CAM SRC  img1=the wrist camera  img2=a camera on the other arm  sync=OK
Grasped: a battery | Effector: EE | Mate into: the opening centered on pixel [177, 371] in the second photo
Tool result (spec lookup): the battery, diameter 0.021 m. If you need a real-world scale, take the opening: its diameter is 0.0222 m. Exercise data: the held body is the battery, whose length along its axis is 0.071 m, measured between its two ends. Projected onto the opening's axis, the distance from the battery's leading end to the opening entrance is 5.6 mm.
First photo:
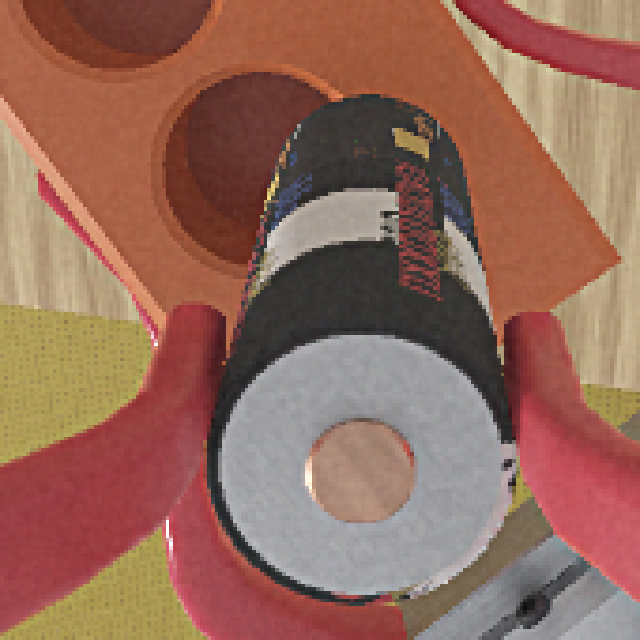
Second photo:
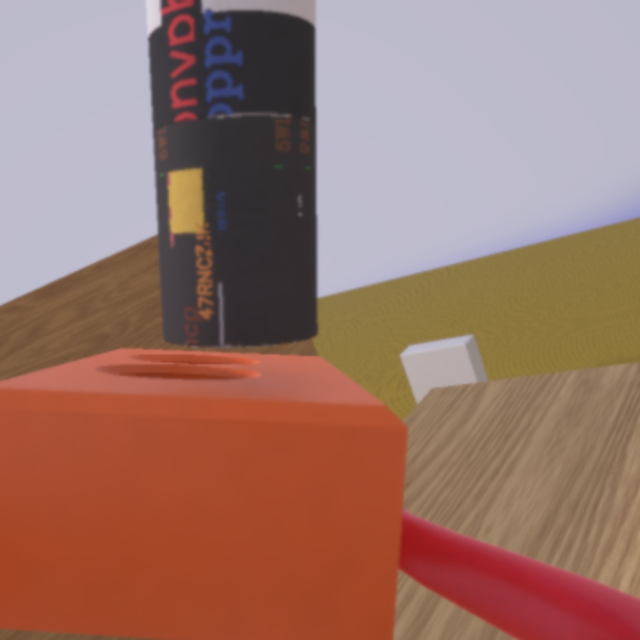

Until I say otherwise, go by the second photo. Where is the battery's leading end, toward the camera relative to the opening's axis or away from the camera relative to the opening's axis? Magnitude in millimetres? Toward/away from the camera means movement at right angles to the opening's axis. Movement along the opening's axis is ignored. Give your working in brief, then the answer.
Leading end at (240, 338), opening at (177, 371)
Gap along the axis ≈ 5.6 mm
Pushed straight in, it lands at (238, 378)
Its miss has a component of 5.3 px toward the camera
Scale that way ≈ 0.64 px/mm
Offset = 5.3 / 0.64 = 8.3 mm
=> 8.3 mm toward

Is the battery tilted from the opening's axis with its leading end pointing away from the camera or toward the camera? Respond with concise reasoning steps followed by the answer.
Leading end at (240, 338)
30 mm back along its center line: (233, 104)
If it were straight, that would be at (250, 109)
The difference has a component of 5.4 px toward the camera
At about 2.19 px/mm, that's 5.4 / 2.19 = 2.5 mm
Its back end leans asin(2.5 / 30) = 5° that way, so its leading end points away from the camera
=> Away

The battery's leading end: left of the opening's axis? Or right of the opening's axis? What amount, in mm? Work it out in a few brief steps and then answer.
Leading end at (240, 338), opening at (177, 371)
Gap along the axis ≈ 5.6 mm
Pushed straight in, it lands at (238, 378)
Its miss has a component of 61.0 px right
Scale that way ≈ 7.0 px/mm
Offset = 61.0 / 7.0 = 8.7 mm
=> 8.7 mm right
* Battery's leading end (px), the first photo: (369, 188)
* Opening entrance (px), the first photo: (261, 172)
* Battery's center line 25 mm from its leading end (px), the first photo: (367, 259)
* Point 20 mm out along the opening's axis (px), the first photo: (247, 202)
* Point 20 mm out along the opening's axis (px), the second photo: (182, 234)
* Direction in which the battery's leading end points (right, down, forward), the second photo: [0.04, 0.98, 0.20]
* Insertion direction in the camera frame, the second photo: [-0.04, 0.99, 0.11]
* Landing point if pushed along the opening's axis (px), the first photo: (369, 180)
